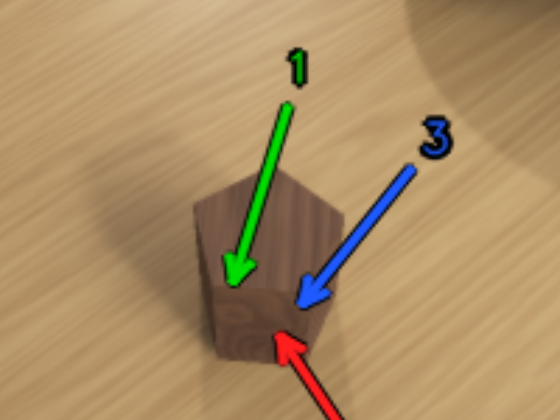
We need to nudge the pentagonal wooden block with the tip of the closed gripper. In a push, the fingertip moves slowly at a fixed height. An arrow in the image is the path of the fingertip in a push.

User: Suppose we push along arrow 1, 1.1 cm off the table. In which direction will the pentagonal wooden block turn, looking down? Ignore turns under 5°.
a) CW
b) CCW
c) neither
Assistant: b
